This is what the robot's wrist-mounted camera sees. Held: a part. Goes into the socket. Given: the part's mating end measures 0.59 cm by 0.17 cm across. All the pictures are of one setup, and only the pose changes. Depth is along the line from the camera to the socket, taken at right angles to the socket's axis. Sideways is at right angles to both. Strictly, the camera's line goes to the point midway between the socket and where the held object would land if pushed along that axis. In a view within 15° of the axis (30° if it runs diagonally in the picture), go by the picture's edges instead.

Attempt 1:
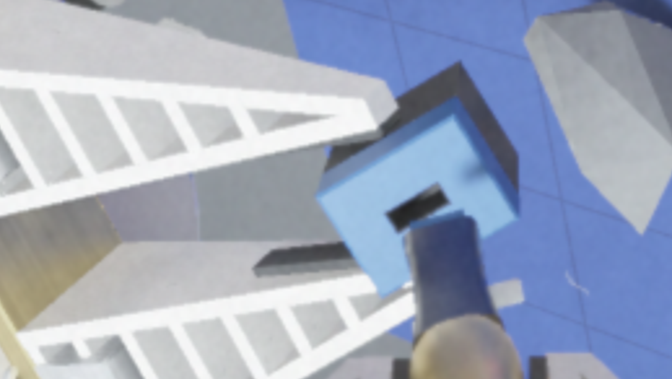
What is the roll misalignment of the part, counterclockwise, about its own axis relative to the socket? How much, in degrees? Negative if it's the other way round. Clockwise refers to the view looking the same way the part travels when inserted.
-17.0

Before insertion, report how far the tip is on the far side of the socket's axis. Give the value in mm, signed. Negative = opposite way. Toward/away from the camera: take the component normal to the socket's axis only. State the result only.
-2

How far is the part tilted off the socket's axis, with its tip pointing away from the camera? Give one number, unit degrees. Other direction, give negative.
3.9
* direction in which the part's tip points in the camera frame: [-0.10, -0.09, 0.99]

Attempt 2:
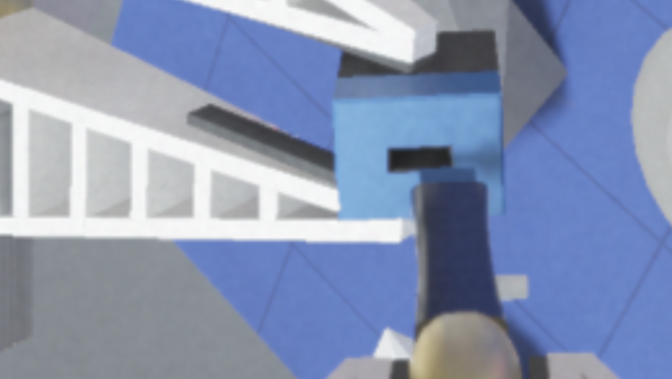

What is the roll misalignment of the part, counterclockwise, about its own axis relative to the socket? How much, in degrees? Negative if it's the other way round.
-1.2

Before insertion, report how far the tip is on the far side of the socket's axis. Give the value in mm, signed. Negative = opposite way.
0

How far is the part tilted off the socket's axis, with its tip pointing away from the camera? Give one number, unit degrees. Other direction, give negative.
-1.4
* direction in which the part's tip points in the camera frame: [-0.08, -0.22, 0.97]

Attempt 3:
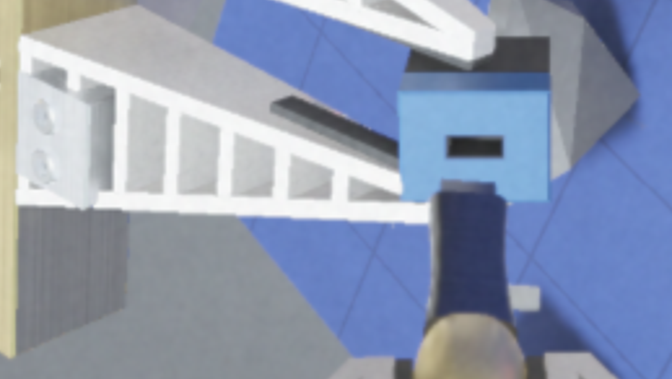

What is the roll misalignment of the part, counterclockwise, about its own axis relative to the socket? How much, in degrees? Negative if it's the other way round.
-5.4

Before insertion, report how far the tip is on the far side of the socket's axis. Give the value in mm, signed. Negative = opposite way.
-4

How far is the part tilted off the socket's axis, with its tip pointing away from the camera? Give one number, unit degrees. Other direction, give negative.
-0.1
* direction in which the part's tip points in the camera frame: [-0.03, -0.19, 0.98]

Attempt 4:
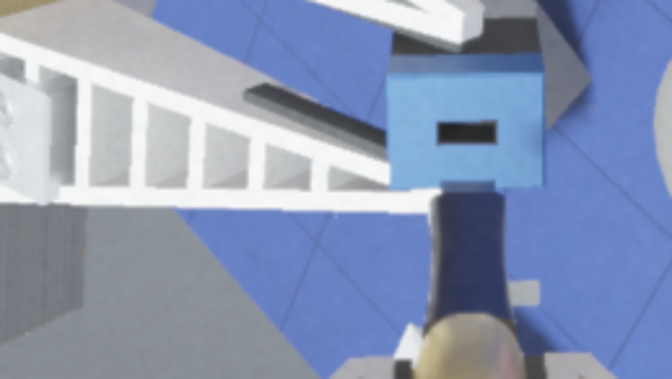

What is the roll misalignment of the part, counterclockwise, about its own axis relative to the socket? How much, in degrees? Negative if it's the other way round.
0.0

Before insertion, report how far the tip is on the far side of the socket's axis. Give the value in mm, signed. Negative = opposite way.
0

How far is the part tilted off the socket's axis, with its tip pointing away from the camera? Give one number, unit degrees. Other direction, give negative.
0.0
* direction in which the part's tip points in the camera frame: [-0.03, -0.19, 0.98]

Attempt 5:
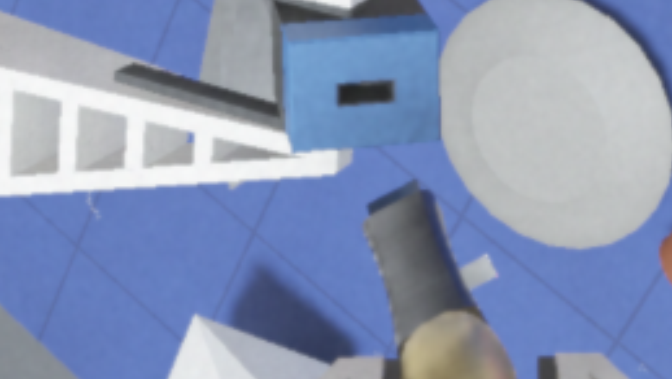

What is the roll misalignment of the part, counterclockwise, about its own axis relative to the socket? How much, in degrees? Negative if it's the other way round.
24.6

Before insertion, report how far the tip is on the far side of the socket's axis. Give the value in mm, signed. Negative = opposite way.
2

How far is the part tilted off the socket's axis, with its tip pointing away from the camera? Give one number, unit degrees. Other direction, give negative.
2.0
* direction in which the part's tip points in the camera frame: [-0.20, -0.16, 0.97]

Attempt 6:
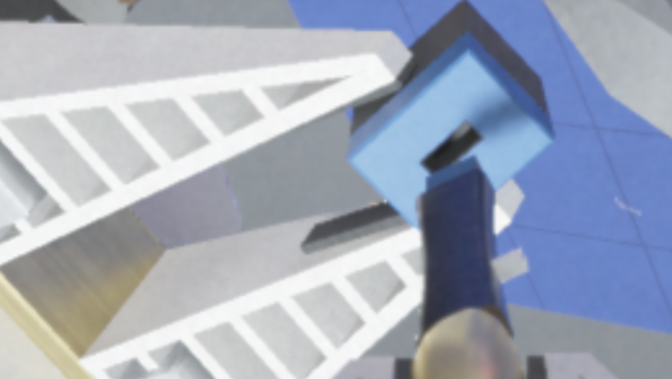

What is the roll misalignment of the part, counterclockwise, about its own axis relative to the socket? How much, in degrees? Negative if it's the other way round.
-16.9

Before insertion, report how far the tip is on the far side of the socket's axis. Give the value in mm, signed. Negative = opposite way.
0

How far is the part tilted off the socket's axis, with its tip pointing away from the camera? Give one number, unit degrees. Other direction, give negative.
-3.6
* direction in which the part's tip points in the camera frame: [-0.06, -0.23, 0.97]

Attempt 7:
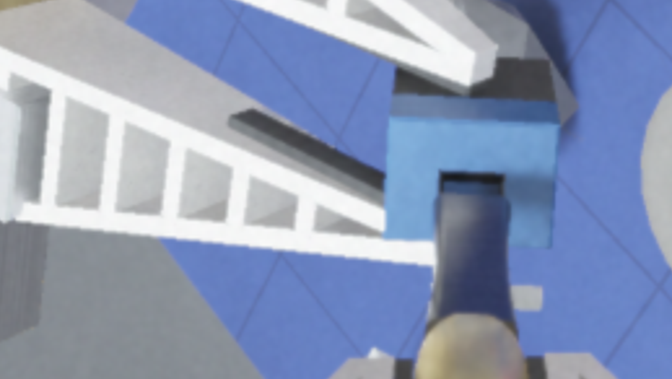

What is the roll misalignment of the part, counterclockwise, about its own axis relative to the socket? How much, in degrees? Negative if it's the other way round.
0.0

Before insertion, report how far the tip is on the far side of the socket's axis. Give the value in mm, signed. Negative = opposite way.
0

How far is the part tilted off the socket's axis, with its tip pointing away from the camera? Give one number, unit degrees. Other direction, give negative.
0.5
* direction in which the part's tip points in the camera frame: [-0.03, -0.18, 0.98]

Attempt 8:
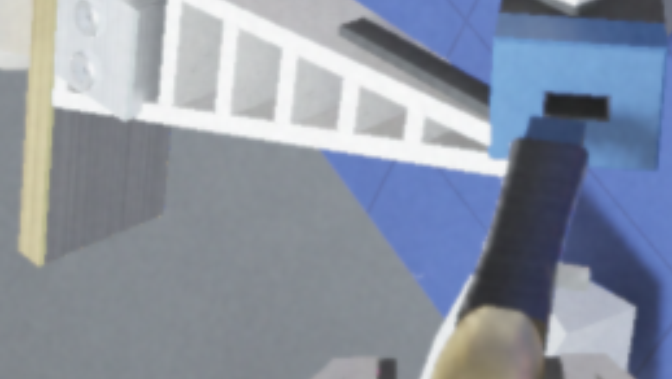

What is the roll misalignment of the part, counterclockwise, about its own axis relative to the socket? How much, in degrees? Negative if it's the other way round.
-1.0

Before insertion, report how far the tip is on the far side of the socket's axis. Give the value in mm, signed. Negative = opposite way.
1

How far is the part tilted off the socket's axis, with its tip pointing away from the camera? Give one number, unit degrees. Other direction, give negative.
-6.4
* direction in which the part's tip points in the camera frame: [0.16, -0.36, 0.92]
